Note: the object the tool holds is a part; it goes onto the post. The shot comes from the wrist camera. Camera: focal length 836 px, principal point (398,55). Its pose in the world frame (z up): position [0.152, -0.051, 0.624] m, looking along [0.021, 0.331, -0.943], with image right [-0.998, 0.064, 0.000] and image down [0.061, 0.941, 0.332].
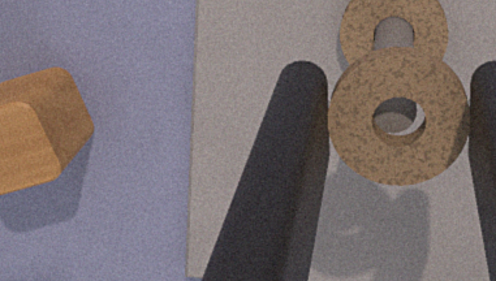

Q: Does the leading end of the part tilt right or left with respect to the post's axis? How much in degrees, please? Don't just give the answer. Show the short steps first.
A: Leading end at (399,111)
10 mm back along its center line: (399,138)
If it were straight, that would be at (399,138)
The difference has a component of 0.0 px right
At about 6.78 px/mm, that's 0.0 / 6.78 = 0.0 mm
Its tail end leans asin(0.0 / 10) = 0° that way
=> 0°

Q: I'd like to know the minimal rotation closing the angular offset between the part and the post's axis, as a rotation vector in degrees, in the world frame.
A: [0, 0, 0]

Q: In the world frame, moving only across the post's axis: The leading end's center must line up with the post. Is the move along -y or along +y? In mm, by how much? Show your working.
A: Move right ≈ -1.0 mm, along [-1.00, 0.07, 0.00]
Move farther from the camera ≈ 0.0 mm, along [0.07, 1.00, 0.00]
y: -1.0 × 0.07 + 0.0 × 1.0 = -0.1 mm
=> -y, 0.1 mm

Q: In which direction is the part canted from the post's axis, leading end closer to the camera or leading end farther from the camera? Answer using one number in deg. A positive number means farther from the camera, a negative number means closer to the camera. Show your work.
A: If it were straight, the part would be seen about 23° from end-on
It's seen about 23° from end-on
Its tail end leans 23 - 23 = 0°
=> 0

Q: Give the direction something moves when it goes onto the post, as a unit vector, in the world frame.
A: [0.00, 0.00, -1.00]

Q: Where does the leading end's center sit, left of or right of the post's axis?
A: Right

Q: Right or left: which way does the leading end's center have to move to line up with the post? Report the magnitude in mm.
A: Left, 1.0 mm

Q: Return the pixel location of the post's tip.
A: (392,111)

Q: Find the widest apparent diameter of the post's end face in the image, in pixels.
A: 48 px

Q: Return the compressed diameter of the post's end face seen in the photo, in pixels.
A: 44 px

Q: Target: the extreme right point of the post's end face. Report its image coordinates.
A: (416,111)

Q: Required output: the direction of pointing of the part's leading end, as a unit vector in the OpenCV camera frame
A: [0.00, -0.33, 0.94]

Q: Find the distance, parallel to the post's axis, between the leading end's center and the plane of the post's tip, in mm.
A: 0.1 mm

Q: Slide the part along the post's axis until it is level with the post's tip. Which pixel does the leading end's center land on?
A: (399,111)
